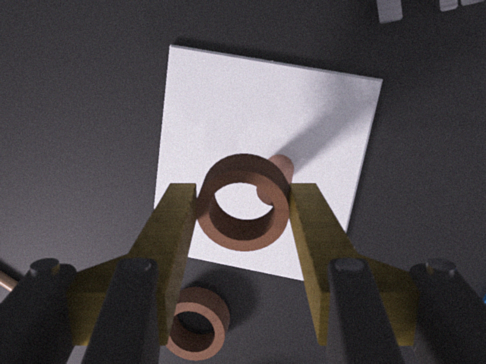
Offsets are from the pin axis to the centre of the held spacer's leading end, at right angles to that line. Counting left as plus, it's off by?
7.2 mm

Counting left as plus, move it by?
-7.2 mm

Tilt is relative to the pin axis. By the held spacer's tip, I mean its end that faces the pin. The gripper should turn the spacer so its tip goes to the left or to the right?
So the tip goes to the right.

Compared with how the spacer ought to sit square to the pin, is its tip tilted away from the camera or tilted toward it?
Toward it

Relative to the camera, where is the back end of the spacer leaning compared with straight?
Away from the camera

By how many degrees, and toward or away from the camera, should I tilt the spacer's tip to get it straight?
8.2 degrees, away from the camera.
